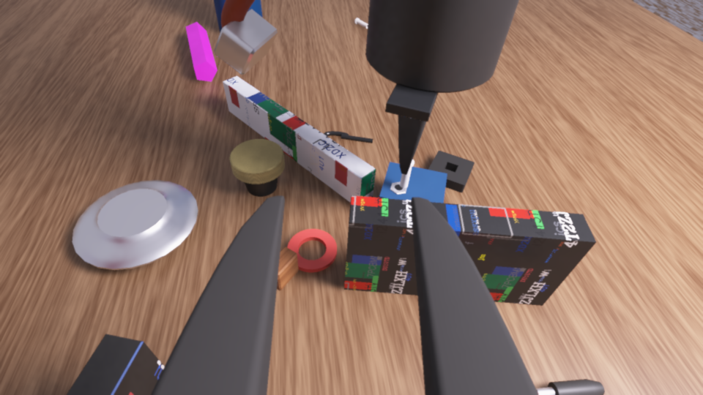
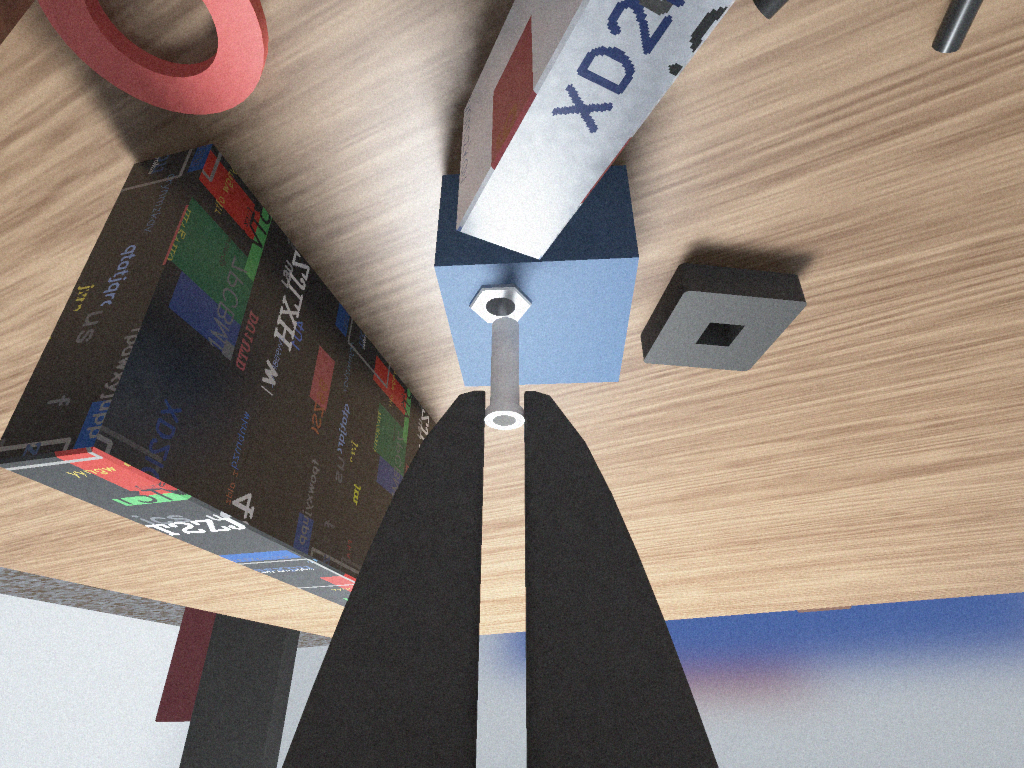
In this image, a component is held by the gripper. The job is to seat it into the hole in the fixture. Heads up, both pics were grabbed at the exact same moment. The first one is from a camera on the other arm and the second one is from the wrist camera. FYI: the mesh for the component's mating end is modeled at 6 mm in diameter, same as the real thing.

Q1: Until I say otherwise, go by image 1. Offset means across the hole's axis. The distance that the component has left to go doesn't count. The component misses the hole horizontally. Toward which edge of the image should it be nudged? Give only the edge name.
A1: left
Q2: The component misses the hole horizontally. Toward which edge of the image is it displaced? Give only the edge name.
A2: right
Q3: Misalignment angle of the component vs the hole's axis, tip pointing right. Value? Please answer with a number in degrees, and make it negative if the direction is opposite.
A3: +0.1
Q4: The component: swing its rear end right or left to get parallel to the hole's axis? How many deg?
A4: Right, 0.1 degrees
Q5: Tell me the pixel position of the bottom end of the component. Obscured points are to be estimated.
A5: (403, 185)
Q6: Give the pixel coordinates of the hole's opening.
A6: (398, 187)
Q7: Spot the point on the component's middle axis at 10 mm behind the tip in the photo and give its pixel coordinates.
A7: (405, 175)
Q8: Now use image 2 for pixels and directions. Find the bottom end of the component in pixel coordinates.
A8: (505, 325)
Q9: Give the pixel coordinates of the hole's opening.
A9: (500, 306)
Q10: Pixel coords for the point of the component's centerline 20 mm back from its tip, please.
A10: (504, 403)
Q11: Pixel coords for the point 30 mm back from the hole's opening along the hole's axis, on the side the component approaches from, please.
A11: (498, 428)
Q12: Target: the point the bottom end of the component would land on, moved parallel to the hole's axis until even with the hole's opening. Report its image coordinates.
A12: (505, 316)
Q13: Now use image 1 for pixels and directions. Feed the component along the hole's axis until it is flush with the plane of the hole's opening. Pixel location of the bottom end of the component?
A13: (403, 187)
